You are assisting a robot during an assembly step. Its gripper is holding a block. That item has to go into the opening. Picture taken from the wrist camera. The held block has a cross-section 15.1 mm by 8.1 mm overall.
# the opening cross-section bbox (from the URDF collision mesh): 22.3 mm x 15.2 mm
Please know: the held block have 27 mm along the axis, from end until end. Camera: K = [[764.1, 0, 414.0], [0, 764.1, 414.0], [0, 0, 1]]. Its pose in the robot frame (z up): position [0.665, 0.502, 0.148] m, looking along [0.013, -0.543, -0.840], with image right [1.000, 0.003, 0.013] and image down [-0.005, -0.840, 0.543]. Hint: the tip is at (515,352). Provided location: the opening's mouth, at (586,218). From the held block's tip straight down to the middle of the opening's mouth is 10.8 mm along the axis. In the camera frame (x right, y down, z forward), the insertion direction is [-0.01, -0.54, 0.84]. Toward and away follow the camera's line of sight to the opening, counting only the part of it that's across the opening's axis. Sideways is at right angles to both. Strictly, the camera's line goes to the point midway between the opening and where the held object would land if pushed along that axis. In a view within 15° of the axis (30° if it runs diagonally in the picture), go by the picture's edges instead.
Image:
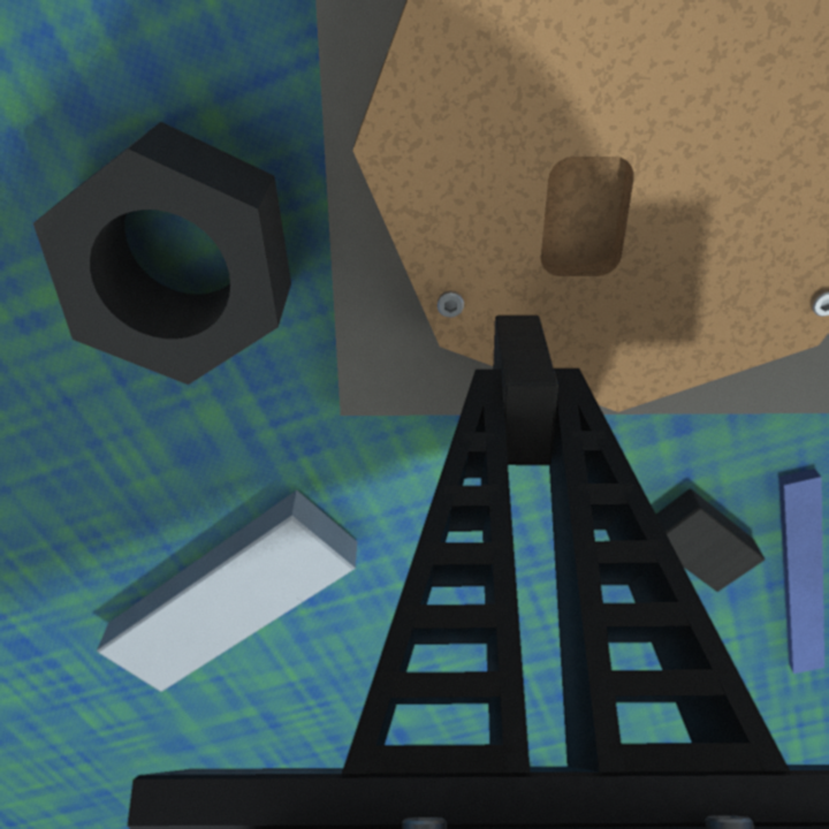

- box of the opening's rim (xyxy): [538, 156, 637, 276]
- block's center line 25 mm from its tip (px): (527,421)
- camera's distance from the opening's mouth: 14.7 cm
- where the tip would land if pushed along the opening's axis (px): (508,325)
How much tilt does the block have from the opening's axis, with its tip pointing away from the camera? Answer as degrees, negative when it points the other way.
3
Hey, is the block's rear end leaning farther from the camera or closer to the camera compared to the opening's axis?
closer
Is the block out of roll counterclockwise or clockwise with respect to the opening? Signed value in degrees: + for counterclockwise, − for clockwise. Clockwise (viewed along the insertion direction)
1
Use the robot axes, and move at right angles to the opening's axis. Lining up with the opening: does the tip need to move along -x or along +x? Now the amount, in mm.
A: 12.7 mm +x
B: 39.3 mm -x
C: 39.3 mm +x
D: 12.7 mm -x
A
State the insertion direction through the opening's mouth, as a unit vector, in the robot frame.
[0.00, 0.00, -1.00]
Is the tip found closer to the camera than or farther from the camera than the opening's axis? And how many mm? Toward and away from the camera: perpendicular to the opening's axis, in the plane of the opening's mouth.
farther, 14.0 mm
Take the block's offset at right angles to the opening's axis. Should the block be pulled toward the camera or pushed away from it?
pulled
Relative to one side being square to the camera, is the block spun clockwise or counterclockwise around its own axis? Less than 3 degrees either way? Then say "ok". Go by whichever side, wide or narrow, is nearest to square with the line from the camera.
clockwise
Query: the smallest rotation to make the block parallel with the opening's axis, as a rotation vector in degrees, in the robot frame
[3, 3, 0]
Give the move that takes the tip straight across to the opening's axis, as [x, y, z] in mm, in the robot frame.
[12.7, 21.6, 0.0]
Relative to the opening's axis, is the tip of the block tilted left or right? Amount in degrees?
right, 1 degree
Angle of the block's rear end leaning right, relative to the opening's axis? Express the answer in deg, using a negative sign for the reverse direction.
-1
